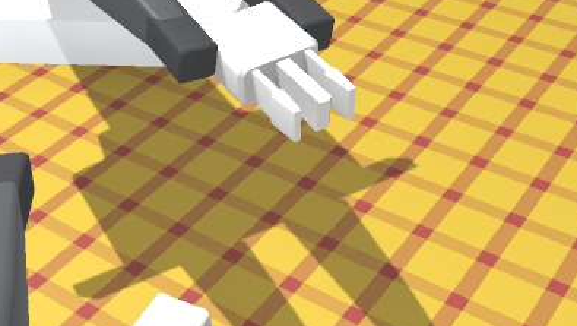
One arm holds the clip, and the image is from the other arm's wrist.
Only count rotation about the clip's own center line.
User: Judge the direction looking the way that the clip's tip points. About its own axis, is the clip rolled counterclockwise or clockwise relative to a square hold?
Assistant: Clockwise
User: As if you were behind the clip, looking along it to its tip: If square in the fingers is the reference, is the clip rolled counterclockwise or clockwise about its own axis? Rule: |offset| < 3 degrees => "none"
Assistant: Clockwise
